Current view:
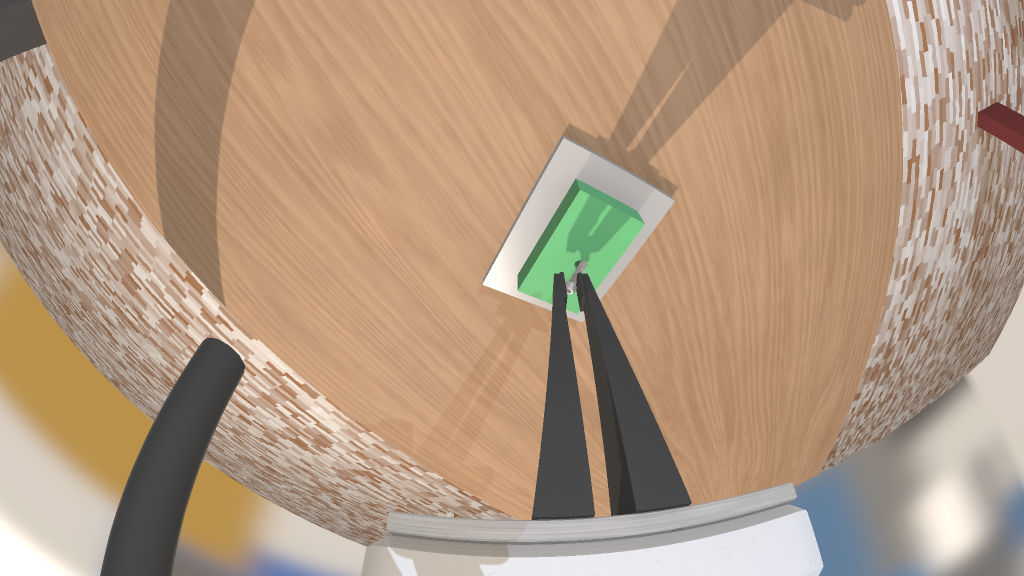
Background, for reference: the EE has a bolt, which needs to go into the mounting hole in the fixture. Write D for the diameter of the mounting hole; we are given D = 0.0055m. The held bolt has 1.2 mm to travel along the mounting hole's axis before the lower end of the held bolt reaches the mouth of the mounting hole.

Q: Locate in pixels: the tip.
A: [583, 263]
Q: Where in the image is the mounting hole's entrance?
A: [579, 264]
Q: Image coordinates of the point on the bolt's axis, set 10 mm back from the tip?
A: [575, 277]
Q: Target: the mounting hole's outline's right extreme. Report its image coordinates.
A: [584, 263]
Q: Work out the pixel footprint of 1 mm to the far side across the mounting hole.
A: 1.6
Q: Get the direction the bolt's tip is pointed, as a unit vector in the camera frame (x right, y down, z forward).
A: [0.50, -0.72, 0.47]
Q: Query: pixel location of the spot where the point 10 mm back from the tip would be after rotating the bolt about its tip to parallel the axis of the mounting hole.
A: [586, 275]
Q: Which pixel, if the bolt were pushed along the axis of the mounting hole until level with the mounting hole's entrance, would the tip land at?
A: [583, 262]
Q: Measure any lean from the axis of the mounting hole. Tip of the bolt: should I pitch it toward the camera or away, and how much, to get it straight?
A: Away, 8°
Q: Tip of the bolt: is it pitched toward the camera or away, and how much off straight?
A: Toward, 8°
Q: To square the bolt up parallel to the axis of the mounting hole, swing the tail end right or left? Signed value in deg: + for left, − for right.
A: -34
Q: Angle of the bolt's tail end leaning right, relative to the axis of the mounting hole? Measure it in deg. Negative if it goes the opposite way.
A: -34
